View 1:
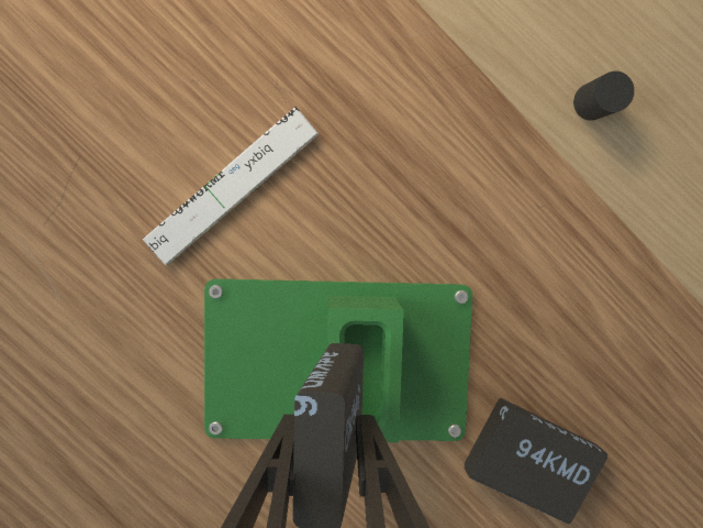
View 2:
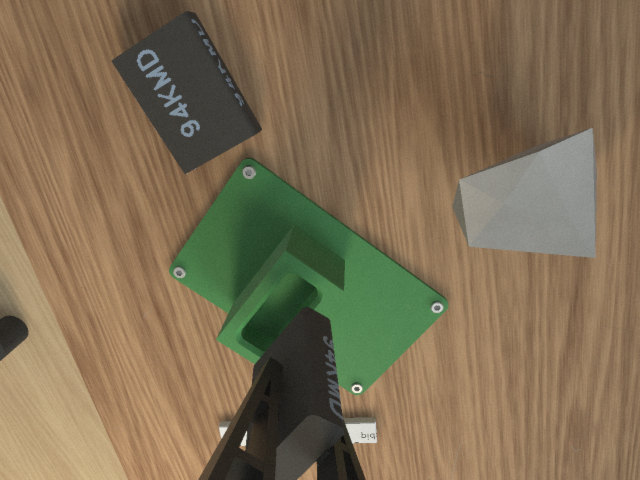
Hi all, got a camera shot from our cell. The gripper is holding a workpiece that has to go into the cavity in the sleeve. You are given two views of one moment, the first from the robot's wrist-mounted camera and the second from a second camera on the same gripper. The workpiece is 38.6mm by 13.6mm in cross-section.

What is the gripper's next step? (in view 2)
Swing the workpiece's rear end 8 degrees left and 4 degrees toward the camera, pivoting on its leading end. Shift the workpiece 8.3 mm left and 1.6 mm toward the camera. Then guide it straight in.
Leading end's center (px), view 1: [344, 394]
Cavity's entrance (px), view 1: [363, 376]
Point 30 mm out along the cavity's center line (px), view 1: [369, 404]
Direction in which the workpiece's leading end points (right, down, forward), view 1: [0.12, -0.09, 0.99]
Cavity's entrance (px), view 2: [277, 316]
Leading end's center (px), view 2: [291, 345]
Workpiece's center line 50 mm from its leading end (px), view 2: [291, 451]
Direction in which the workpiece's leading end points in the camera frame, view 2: [-0.06, -0.46, 0.89]
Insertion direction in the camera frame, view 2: [0.06, -0.37, 0.93]
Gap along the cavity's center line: 16.0 mm
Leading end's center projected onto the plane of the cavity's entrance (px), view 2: [295, 323]
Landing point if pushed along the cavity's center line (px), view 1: [343, 380]
